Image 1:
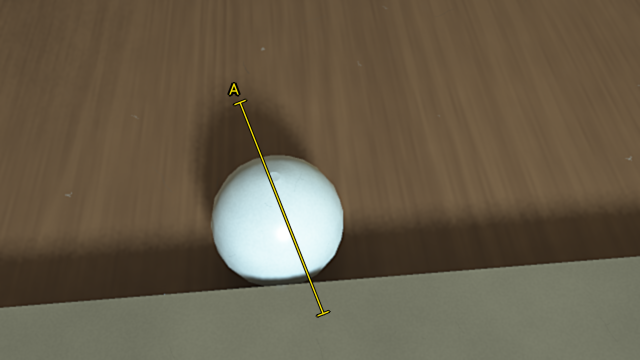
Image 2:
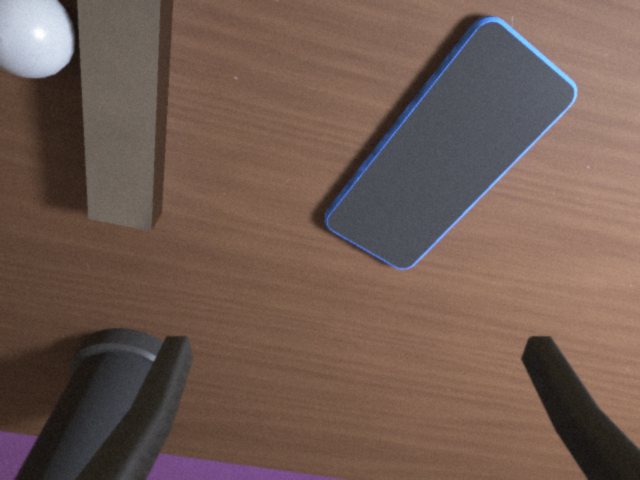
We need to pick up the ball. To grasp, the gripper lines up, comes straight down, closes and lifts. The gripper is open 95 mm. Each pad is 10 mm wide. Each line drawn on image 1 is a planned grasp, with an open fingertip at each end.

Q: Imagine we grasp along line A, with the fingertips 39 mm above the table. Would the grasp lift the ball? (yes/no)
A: no
